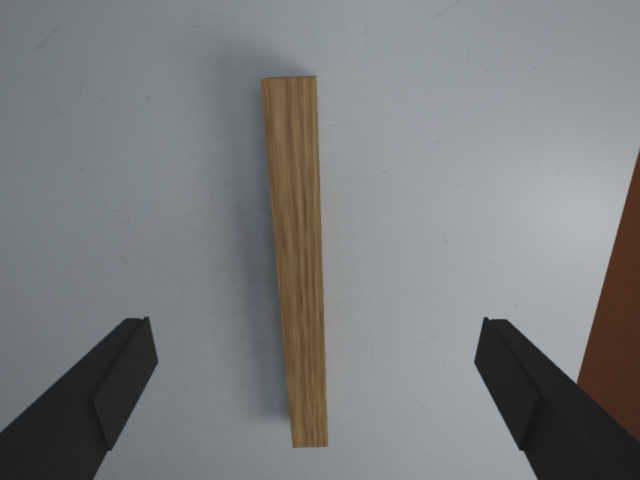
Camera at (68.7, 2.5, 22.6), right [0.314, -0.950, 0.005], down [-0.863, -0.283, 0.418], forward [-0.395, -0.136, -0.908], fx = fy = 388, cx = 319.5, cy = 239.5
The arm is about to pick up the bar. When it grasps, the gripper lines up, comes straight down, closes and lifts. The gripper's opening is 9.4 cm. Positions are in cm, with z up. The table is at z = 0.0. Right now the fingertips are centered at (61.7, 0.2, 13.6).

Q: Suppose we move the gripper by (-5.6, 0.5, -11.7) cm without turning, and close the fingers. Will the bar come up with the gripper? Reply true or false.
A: true
